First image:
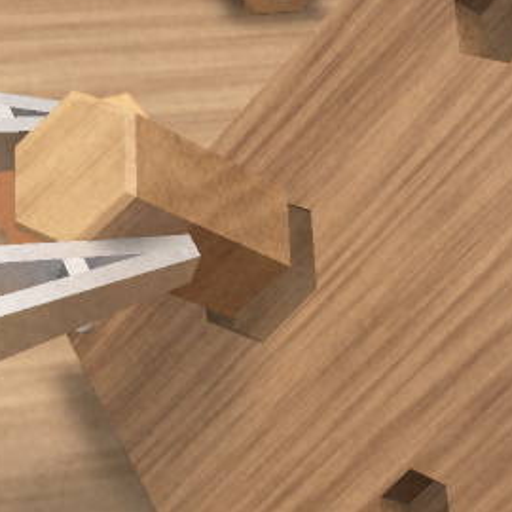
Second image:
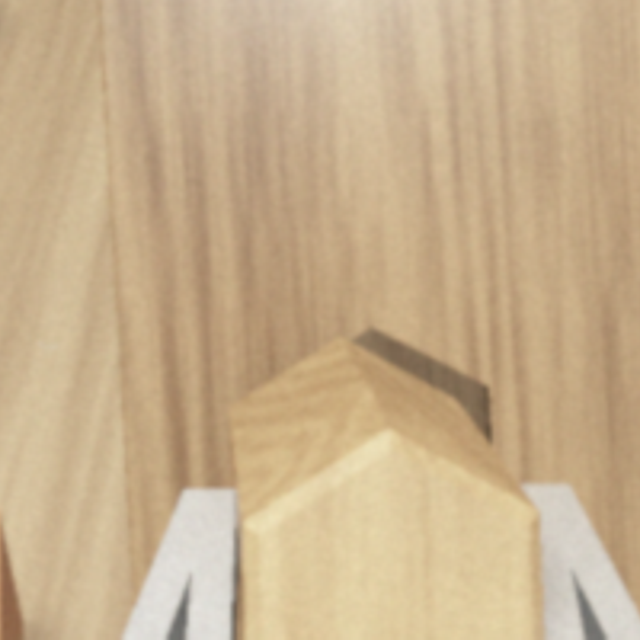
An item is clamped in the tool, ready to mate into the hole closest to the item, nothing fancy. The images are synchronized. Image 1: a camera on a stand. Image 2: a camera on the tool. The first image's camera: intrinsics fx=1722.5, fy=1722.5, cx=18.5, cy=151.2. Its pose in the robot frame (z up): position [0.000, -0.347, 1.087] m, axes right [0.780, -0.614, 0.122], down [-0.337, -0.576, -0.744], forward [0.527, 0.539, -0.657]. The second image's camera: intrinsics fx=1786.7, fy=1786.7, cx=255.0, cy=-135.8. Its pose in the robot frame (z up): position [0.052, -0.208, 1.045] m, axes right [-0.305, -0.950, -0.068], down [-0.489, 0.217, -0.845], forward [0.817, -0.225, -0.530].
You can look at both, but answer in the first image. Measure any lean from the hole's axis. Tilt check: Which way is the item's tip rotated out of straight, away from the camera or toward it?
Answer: The tip is rotated 7° away from the camera.

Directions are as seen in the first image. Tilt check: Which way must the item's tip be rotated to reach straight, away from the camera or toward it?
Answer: The tip must be rotated 7° toward the camera.

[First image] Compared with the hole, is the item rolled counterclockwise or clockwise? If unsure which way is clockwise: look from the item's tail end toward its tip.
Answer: clockwise

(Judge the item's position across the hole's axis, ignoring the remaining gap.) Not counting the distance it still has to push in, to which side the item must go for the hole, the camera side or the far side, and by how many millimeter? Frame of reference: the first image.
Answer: To the camera side, 2.6 mm.

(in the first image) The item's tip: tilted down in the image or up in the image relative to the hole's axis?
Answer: down

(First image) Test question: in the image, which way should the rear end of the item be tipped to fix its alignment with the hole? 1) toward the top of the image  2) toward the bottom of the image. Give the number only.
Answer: 2

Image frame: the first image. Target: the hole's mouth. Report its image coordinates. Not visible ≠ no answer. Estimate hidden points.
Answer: (257, 266)

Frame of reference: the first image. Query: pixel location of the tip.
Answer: (233, 243)

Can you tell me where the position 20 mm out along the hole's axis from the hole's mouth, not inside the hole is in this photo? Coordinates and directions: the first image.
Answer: (165, 233)

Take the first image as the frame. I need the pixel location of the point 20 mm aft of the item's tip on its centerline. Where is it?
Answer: (153, 207)

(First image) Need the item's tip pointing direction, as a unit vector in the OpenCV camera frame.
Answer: [0.63, 0.28, 0.72]

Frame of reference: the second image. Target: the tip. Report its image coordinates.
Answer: (343, 469)

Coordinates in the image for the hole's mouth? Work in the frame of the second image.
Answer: (379, 457)

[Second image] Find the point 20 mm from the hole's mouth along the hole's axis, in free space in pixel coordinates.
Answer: (389, 543)

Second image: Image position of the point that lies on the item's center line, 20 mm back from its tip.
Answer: (367, 532)

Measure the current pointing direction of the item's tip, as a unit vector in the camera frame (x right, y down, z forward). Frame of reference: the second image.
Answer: [-0.04, 0.10, 0.99]

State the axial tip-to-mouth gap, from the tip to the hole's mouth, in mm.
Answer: 3.8

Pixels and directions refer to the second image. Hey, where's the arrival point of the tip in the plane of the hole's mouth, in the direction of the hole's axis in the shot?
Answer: (343, 454)

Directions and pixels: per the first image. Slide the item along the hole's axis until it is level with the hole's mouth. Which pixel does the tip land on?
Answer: (249, 249)
